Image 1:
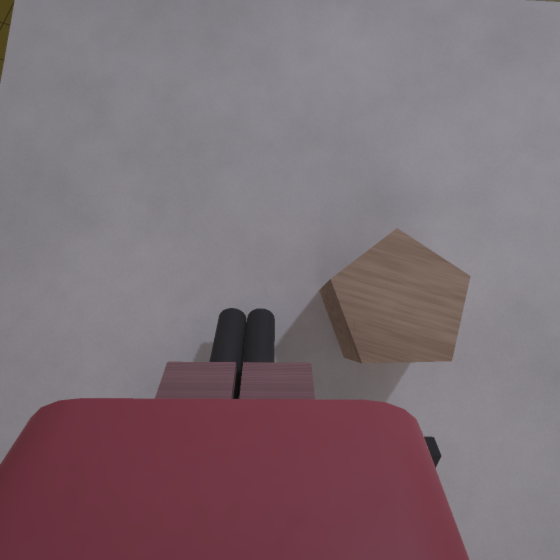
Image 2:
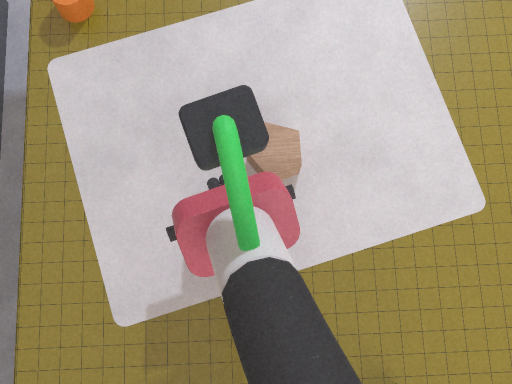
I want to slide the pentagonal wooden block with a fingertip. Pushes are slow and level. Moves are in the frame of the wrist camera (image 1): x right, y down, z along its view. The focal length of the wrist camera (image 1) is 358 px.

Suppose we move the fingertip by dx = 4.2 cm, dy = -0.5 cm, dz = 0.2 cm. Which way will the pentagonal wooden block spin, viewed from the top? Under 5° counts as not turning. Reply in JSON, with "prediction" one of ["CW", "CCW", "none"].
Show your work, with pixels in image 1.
The push goes from (246, 320) to (355, 308).
In image 1, it goes mostly right.
The center of mass is at (388, 304).
The push's line passes through the center of mass.
Pushing right, through the center of mass, slides it with almost no turn.
Answer: {"prediction": "none"}

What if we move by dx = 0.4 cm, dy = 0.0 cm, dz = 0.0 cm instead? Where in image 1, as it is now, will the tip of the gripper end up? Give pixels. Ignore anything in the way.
(256, 320)

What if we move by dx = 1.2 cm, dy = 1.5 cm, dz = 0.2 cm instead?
(277, 359)
